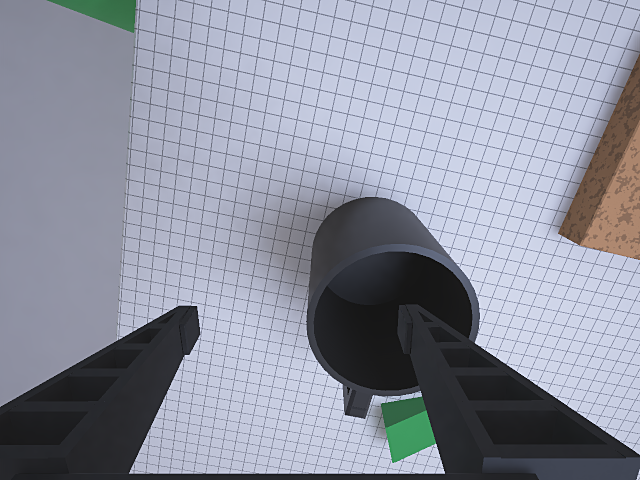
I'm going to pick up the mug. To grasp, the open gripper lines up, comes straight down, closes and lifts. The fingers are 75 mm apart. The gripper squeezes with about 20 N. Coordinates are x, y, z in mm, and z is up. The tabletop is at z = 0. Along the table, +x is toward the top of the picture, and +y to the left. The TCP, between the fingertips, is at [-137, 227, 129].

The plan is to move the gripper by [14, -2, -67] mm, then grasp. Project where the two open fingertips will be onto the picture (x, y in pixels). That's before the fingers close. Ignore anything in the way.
[238, 231] and [381, 230]

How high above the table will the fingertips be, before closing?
62 mm

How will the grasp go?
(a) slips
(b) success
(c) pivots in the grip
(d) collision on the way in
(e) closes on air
d

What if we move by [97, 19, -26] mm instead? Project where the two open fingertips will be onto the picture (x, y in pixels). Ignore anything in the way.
[144, 48] and [350, 45]

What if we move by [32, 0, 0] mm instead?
[190, 240] and [403, 239]
